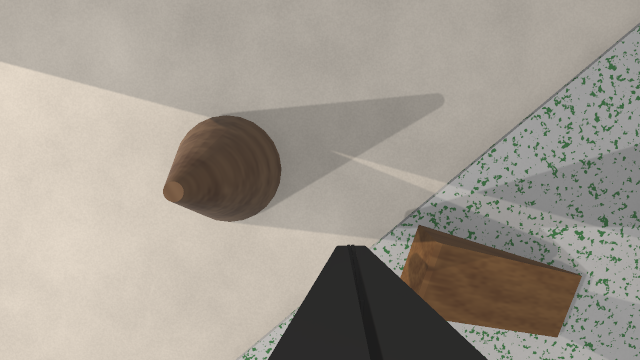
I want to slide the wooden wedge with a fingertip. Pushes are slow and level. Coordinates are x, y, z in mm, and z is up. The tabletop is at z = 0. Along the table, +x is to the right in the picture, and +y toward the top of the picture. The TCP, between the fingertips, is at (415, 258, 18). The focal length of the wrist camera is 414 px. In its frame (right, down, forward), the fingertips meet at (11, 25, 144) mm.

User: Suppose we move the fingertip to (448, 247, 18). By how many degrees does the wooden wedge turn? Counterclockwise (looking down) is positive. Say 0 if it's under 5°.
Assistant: 0

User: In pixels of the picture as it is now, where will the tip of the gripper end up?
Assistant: (445, 279)

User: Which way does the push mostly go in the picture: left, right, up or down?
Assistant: right

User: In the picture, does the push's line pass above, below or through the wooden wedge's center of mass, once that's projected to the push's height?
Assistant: Through it

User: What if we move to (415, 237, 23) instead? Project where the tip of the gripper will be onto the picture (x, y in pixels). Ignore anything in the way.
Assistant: (351, 312)
